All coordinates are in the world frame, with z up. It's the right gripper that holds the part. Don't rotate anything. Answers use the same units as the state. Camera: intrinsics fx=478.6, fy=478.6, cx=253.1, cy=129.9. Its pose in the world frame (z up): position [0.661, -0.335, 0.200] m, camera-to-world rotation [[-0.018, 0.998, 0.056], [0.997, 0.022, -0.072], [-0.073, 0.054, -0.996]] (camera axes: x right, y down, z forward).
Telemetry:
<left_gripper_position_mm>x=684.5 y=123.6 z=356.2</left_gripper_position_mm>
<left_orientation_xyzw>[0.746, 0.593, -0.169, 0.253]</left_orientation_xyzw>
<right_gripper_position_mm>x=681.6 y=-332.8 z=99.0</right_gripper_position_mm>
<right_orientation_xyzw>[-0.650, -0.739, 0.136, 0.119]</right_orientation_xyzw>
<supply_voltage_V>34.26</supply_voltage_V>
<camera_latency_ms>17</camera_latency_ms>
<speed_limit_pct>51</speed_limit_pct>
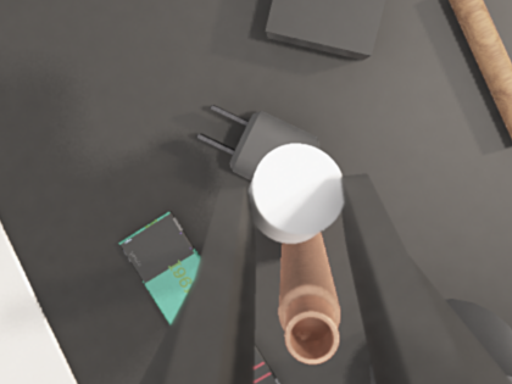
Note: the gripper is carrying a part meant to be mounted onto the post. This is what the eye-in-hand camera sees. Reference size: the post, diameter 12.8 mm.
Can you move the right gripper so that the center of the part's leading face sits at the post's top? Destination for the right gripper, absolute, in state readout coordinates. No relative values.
x=715.8 y=-326.6 z=92.2
